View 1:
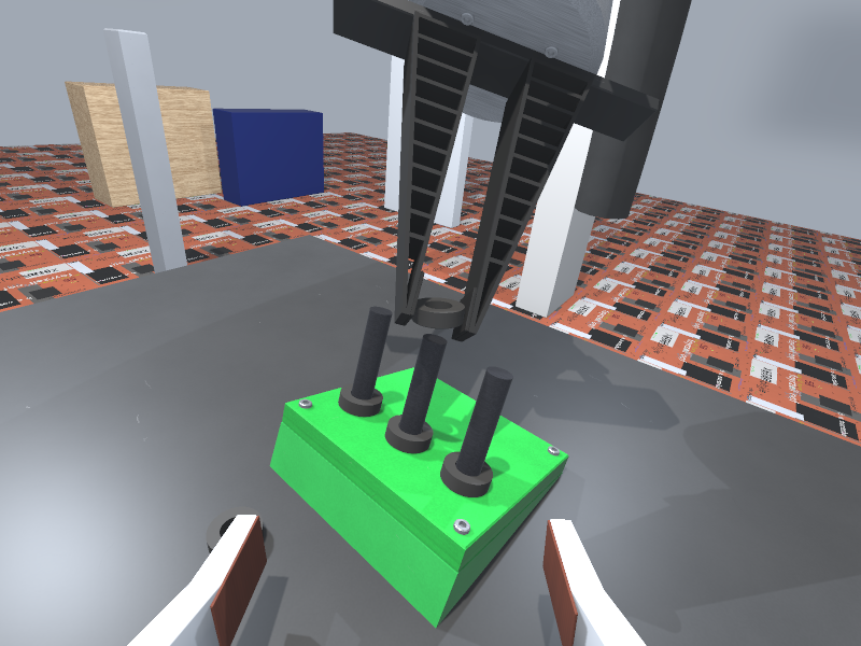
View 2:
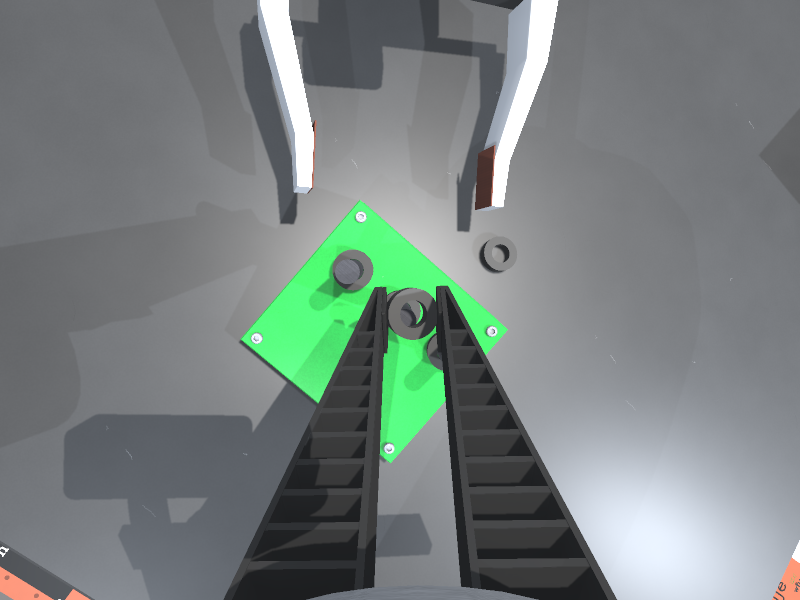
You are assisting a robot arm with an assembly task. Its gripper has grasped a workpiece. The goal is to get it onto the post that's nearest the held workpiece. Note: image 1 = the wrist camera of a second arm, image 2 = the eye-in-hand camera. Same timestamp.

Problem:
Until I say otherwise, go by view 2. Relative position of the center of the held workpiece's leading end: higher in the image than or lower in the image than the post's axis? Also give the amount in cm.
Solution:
higher, 0.39 cm
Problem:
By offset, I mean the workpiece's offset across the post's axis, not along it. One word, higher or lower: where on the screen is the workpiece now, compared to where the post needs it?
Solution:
higher
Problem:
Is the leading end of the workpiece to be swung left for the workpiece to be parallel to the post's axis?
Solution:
no
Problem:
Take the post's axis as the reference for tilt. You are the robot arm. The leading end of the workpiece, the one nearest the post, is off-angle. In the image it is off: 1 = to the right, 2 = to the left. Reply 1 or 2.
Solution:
2
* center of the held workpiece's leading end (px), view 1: (437, 320)
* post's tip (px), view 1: (435, 338)
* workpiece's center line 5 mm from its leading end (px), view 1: (438, 306)
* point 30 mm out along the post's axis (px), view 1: (457, 258)
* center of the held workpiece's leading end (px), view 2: (409, 312)
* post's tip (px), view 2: (404, 320)
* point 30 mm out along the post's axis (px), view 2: (408, 332)
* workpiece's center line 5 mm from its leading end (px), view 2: (413, 314)
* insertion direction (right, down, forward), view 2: [-0.04, -0.08, 1.00]
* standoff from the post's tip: 0.82 cm
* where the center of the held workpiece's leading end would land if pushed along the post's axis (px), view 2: (408, 310)
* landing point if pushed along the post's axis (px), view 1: (431, 342)
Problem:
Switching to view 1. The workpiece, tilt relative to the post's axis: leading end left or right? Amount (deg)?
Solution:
right, 11°
